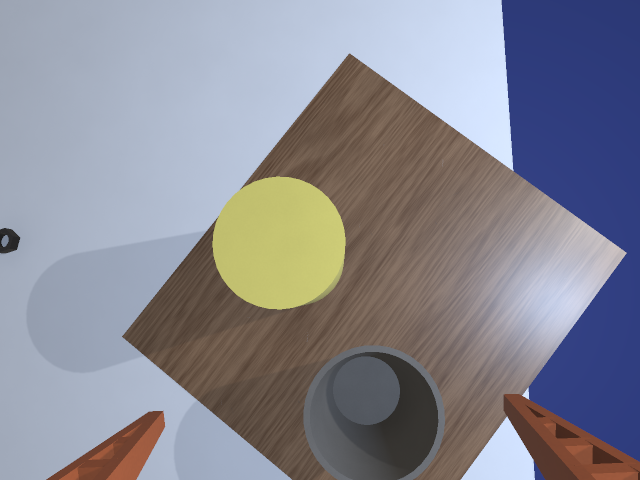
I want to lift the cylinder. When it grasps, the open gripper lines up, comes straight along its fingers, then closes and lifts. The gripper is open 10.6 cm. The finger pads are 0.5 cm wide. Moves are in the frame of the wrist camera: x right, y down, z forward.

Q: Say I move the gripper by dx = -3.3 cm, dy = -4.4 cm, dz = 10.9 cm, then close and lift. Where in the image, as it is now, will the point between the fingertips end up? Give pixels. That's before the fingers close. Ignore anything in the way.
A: (263, 258)

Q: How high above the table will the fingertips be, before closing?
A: 9.6 cm

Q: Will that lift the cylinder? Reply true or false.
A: true

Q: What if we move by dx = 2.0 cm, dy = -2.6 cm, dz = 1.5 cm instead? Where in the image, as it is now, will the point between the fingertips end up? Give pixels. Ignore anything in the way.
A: (388, 320)

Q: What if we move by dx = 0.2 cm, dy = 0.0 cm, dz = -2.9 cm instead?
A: (344, 449)
